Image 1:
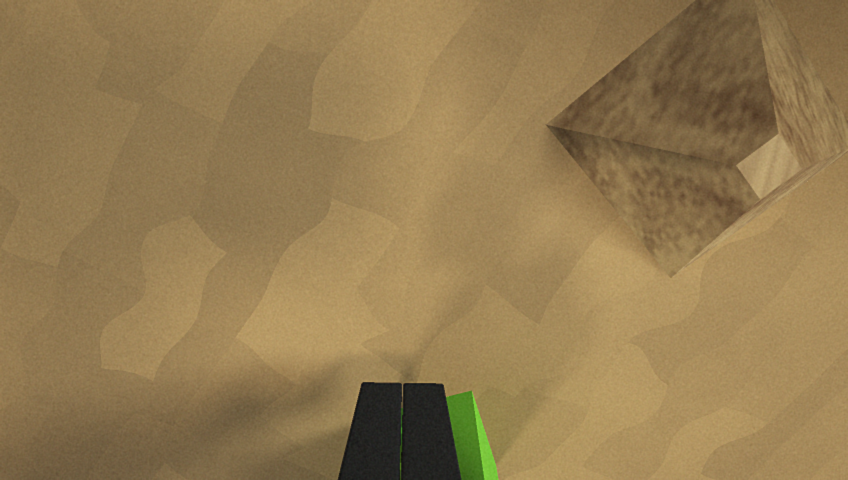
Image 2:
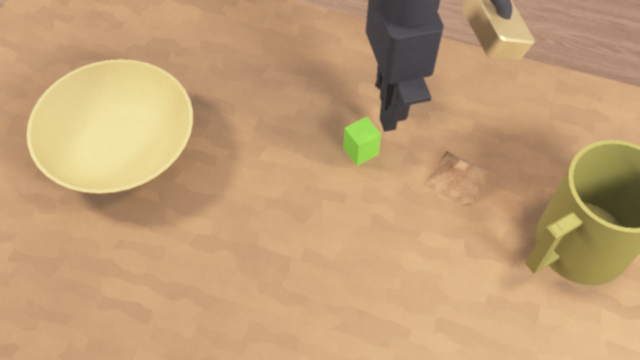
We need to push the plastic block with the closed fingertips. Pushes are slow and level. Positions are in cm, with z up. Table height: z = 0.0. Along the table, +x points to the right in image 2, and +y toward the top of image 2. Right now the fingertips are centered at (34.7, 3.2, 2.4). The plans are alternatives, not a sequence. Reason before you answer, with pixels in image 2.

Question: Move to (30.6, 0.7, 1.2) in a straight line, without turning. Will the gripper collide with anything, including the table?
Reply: Path of the gripper's tip: (387, 124) to (345, 151)
Height above the table: 2.4 cm to 1.2 cm
After 1.0 cm, a finger hits the plastic block at (377, 130).
Answer: Yes.

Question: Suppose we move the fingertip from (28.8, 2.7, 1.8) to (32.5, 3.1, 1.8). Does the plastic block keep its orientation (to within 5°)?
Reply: Center of mass: (361, 141)
Path: (327, 130) to (364, 127)
Looking along the push, its line passes 1.5 cm left of the center of mass.
Pushing on the left turns it clockwise.
Answer: No.

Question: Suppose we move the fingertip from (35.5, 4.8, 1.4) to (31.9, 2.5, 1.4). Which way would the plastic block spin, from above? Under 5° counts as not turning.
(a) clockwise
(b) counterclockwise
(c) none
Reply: Center of mass: (361, 141)
Path: (393, 117) to (358, 135)
Looking along the push, its line passes 1.0 cm right of the center of mass.
Pushing on the right turns it counterclockwise.
Answer: b
